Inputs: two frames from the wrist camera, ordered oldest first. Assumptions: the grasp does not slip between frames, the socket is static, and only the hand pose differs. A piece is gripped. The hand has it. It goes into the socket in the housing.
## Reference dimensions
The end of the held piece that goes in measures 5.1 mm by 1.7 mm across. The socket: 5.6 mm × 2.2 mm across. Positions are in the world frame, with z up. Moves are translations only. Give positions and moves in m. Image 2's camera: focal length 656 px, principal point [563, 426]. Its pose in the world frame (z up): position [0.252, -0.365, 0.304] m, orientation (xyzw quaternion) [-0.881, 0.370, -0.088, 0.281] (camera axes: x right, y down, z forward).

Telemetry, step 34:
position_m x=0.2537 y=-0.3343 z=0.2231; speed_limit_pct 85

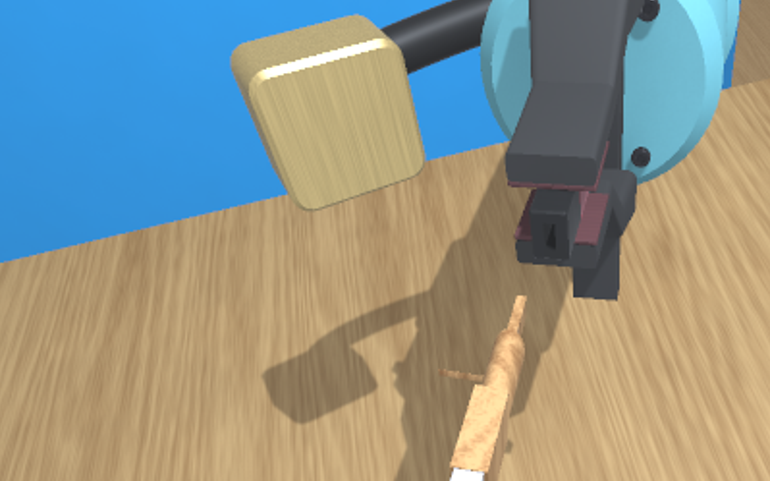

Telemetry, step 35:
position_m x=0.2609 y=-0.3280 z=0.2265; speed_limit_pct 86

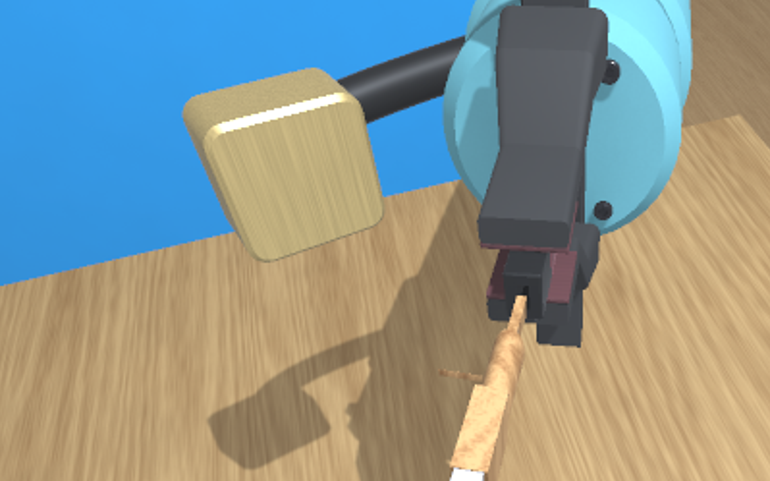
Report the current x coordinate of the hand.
0.2609 m
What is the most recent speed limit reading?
86%
